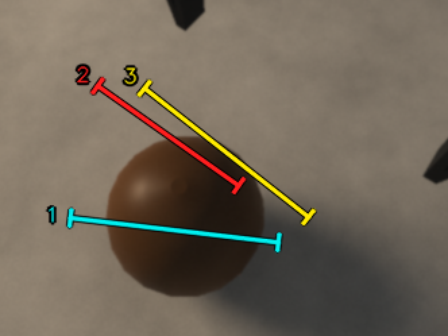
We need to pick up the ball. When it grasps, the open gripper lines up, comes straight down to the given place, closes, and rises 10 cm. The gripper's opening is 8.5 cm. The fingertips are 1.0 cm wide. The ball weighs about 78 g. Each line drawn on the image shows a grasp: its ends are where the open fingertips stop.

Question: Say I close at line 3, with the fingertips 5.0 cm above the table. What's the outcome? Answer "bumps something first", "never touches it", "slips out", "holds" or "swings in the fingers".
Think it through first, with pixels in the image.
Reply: Open fingertips: (144, 88) and (308, 217)
Way in: clear.
The fingers overlap it by 0.6 cm from their tips.
They meet a corner or a slope.
That's too steep for friction to hold.
Answer: slips out
